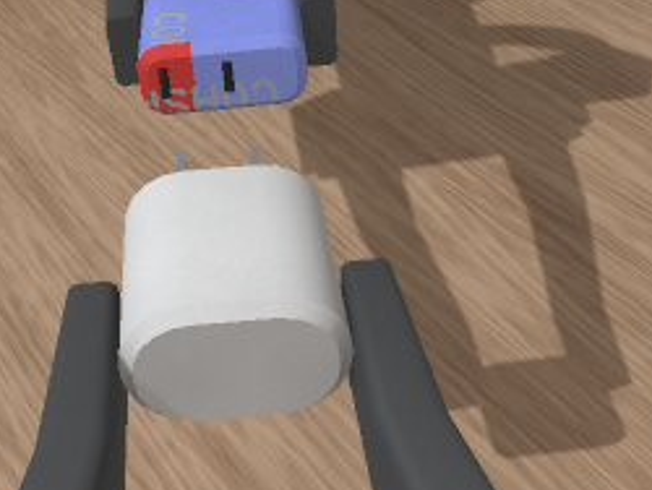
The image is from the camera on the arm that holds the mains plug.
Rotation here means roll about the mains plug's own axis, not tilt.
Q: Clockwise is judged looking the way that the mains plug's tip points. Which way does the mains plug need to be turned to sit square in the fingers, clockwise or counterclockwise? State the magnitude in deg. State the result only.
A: 0°
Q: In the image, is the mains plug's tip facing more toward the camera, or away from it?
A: away
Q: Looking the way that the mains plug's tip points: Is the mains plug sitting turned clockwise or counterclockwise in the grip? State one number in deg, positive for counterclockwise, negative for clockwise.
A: 0
